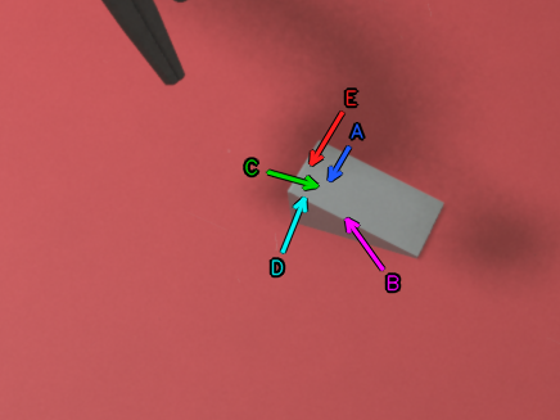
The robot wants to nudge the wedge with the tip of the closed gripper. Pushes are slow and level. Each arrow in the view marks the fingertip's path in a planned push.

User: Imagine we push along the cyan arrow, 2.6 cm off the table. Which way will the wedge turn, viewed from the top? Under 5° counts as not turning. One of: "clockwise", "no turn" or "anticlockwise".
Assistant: clockwise

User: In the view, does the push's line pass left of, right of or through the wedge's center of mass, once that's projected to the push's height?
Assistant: Left of it

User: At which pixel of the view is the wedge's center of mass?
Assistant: (349, 198)

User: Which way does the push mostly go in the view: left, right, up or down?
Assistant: up

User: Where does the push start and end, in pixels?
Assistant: From (283, 251) to (304, 199)
